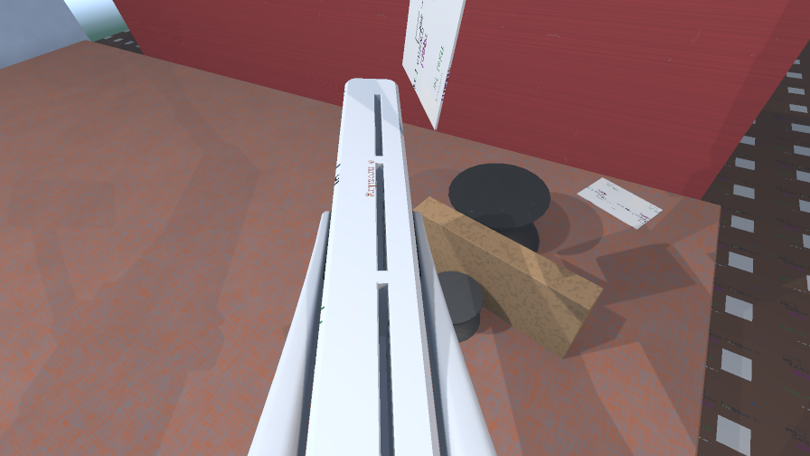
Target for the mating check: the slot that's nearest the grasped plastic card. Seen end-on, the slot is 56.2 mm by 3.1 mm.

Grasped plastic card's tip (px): [417, 94]
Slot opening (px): [378, 121]
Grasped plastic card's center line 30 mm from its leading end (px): [429, 25]
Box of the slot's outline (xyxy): [374, 93, 383, 155]
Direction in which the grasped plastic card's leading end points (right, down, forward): [-0.12, 0.62, 0.77]
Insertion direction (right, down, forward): [-0.06, 0.68, 0.73]
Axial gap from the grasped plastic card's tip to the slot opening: 13 mm
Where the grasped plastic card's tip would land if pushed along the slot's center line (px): [415, 120]
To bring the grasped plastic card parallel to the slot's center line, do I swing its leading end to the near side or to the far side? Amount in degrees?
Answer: Near side, 4 degrees
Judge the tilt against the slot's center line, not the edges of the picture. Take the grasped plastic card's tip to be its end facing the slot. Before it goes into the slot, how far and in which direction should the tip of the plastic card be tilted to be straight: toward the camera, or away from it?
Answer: 4° toward the camera
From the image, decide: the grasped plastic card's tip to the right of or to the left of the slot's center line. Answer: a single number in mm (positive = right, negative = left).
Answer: 18
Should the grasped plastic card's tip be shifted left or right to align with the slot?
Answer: Left
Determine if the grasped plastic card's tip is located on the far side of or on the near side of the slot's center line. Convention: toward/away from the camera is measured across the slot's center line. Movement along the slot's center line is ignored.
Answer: Far side
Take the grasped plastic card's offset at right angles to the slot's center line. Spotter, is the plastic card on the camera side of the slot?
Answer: No
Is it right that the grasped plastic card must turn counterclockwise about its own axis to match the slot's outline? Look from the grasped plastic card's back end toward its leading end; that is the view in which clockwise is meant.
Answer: No
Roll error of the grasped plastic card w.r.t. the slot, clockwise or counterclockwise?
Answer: Counterclockwise
